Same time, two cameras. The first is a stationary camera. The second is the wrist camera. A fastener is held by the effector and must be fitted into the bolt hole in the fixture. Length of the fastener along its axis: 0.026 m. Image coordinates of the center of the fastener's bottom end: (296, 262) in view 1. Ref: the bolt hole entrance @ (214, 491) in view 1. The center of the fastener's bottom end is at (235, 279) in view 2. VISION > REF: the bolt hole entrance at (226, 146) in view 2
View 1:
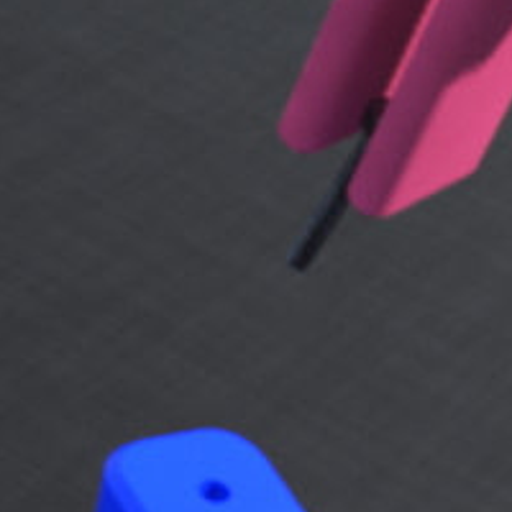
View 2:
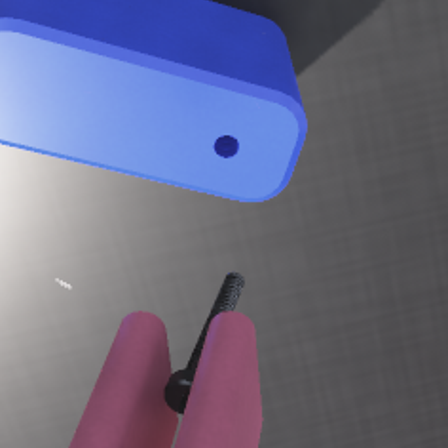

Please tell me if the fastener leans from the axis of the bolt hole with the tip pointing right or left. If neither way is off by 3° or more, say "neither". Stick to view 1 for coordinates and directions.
Left
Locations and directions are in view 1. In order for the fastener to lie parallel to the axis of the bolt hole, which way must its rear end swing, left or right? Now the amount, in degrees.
Left, 14.8°
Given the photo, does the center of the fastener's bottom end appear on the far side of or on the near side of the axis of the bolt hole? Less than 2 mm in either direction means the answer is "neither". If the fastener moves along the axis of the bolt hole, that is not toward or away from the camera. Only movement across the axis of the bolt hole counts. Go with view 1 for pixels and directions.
Far side
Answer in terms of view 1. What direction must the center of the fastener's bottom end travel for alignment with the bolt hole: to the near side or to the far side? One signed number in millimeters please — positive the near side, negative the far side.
4.2
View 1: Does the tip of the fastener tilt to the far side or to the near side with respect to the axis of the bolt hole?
Far side
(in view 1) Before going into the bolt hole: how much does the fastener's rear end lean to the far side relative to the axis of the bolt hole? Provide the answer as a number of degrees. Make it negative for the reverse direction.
-8.0
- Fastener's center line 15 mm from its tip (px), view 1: (351, 177)
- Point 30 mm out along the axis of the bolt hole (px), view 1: (258, 299)
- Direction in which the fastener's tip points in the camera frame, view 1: [-0.36, 0.54, 0.76]
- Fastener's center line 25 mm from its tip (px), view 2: (186, 396)
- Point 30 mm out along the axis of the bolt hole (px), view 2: (234, 235)
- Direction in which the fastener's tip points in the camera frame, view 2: [0.10, -0.49, 0.86]
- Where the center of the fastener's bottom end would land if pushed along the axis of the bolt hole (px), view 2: (226, 174)
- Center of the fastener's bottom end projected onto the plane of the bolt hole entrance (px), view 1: (245, 477)
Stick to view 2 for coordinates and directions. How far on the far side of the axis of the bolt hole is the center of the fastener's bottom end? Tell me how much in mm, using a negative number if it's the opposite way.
5.3
